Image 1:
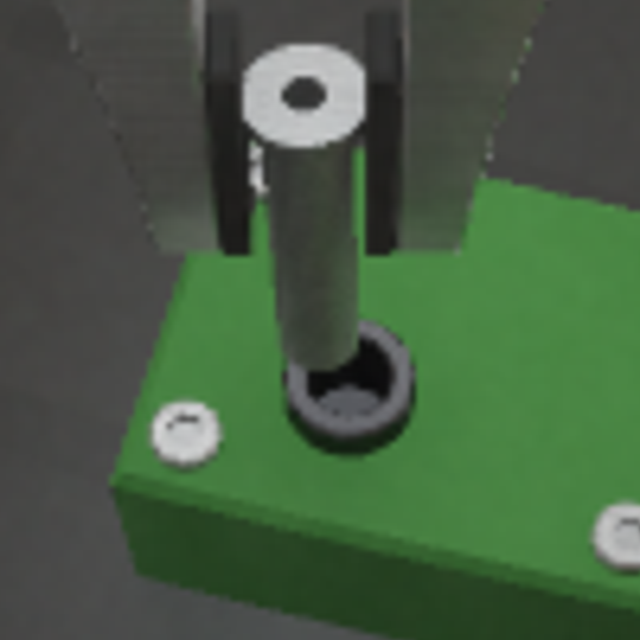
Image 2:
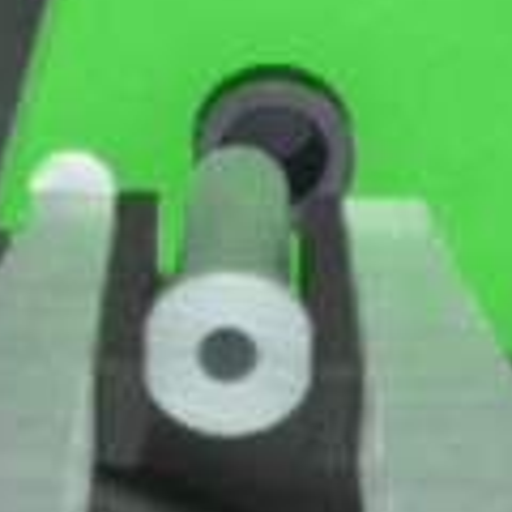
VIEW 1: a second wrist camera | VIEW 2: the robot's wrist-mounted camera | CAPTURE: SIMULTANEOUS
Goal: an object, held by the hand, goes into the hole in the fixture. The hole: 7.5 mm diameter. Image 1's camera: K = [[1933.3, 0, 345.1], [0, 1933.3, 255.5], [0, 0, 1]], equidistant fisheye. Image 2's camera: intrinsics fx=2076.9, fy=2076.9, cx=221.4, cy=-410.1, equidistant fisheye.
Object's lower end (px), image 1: (318, 336)
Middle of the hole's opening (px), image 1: (349, 374)
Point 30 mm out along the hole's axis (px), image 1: (350, 197)
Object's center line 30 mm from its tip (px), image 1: (305, 111)
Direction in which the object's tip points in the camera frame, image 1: [0.02, 0.56, 0.83]
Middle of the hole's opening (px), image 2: (273, 160)
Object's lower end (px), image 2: (237, 193)
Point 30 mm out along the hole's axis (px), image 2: (283, 338)
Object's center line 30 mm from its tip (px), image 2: (228, 342)
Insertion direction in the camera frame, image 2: [0.01, -0.07, 1.00]
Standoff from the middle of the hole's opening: 7 mm
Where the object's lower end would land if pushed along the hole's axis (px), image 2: (237, 158)
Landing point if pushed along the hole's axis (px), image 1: (319, 373)

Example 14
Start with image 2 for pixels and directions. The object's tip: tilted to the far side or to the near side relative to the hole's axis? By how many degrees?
Far side, 5 degrees

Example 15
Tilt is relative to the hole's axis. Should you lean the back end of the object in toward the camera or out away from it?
away

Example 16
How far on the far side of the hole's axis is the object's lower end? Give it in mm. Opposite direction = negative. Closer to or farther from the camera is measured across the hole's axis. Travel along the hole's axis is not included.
0

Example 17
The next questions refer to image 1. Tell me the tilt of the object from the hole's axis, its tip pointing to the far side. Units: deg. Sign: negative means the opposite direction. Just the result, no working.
-5
